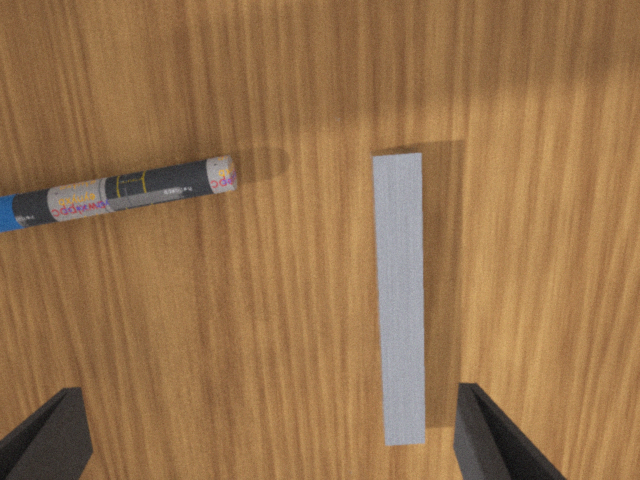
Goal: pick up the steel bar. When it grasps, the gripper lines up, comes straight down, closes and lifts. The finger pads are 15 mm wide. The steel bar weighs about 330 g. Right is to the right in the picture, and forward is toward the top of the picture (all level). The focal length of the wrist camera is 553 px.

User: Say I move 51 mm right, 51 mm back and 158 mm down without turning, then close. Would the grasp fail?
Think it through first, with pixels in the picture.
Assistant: Open fingertips: (329, 295) and (475, 294)
Their height above the table: 7 mm
Way in: clear.
The fingers overlap it by 5 mm from their tips.
Width at the pads: 21 mm
Once gripped, the pads press on it head-on.
Weight: about 330 g
Center of mass: (399, 308), 8 mm horizontally from the middle of where it's gripped
The pads can hold that.
Answer: No

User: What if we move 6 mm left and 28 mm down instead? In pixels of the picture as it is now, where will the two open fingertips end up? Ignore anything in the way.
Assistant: (106, 345) and (403, 341)

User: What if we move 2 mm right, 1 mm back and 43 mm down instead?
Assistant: (156, 320) and (424, 316)

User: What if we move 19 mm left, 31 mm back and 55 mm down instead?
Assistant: (111, 385) and (344, 382)
